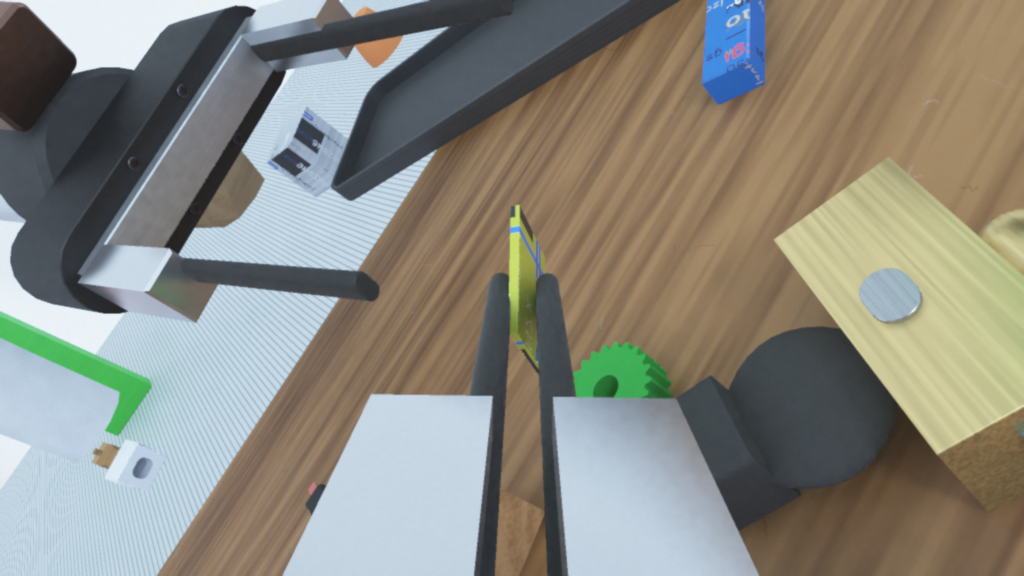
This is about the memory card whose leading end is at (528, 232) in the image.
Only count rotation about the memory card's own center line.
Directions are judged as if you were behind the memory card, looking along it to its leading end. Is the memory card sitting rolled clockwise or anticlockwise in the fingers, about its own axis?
Anticlockwise

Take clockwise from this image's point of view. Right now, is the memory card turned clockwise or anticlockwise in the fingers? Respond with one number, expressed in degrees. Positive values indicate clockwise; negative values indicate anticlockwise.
-16

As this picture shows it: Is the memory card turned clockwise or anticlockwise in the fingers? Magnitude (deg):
Anticlockwise, 16°
